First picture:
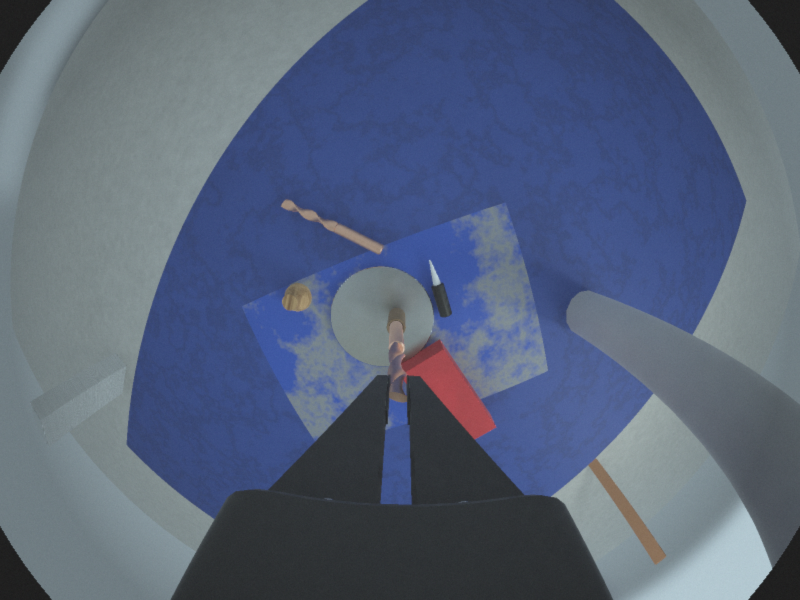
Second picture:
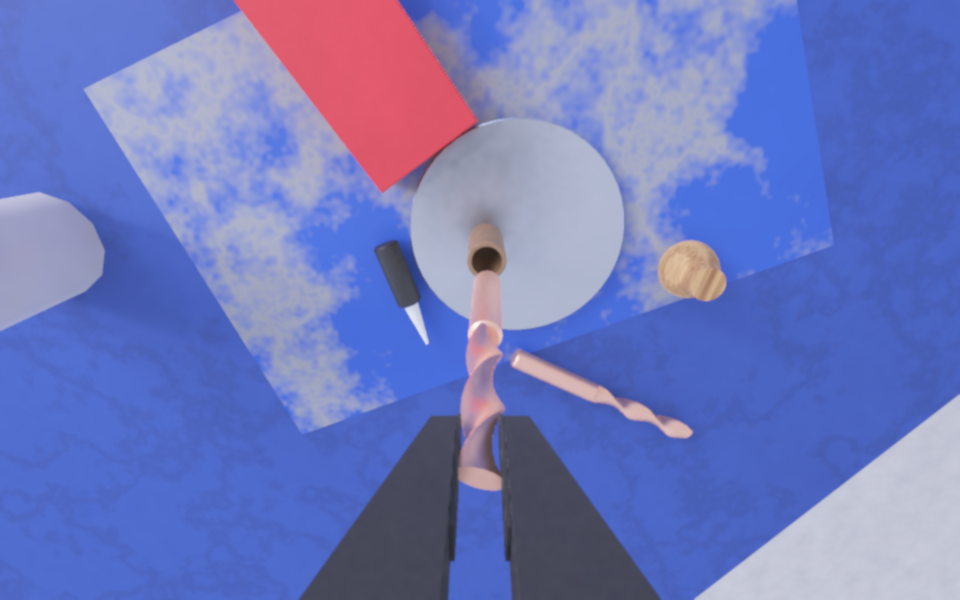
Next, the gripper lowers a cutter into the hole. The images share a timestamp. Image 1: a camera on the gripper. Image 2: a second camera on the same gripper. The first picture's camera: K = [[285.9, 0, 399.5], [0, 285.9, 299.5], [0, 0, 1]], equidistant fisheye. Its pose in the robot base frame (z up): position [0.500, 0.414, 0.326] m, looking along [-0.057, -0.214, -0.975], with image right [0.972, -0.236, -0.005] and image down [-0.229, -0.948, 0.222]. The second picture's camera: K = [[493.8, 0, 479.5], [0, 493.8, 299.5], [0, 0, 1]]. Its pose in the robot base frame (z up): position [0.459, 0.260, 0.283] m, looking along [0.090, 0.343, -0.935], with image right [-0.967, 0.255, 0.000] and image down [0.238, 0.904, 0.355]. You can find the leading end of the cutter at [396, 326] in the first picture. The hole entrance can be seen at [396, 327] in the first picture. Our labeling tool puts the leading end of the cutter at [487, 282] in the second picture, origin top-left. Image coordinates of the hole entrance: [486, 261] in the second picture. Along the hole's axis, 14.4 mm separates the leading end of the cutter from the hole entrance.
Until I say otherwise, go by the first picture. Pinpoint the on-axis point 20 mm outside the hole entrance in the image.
[395, 334]

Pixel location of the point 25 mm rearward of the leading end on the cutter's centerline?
[396, 334]

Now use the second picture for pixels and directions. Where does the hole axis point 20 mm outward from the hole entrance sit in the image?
[487, 273]

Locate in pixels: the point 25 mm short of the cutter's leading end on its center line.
[486, 302]

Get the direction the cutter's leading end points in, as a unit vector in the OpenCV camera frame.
[0.03, -0.37, 0.93]

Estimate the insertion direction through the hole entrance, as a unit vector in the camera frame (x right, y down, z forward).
[0.00, -0.35, 0.93]

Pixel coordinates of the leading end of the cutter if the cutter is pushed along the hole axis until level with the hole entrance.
[486, 272]

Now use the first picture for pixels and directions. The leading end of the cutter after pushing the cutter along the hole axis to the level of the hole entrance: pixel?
[396, 322]

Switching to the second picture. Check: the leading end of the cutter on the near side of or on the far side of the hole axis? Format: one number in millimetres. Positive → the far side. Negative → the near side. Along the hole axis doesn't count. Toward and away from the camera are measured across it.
5.9

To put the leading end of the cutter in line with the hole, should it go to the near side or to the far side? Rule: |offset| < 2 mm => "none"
Near side

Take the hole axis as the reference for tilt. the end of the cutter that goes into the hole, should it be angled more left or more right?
left

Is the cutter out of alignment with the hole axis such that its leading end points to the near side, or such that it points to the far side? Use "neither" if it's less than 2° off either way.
neither

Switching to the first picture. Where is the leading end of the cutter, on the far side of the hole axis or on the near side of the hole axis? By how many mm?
Near side, 5.9 mm

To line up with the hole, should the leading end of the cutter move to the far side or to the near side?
Far side
